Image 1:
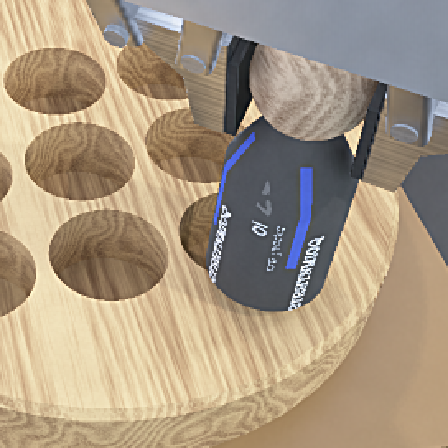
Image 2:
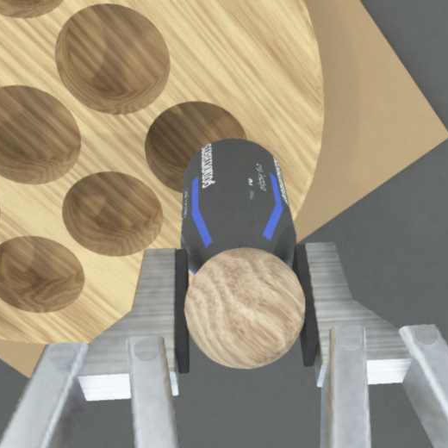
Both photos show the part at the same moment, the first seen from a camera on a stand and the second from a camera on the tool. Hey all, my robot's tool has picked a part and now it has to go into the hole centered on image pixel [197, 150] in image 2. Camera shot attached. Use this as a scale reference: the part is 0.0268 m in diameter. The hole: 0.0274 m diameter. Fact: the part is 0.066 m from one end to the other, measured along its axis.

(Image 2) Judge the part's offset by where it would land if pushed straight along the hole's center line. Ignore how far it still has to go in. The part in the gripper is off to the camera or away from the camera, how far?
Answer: Away from the camera, 9 mm.
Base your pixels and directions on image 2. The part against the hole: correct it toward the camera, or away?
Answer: toward the camera
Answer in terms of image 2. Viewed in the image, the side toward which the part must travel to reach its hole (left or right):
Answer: Left
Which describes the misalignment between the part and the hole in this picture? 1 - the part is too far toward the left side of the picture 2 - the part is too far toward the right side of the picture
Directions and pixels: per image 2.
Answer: 2
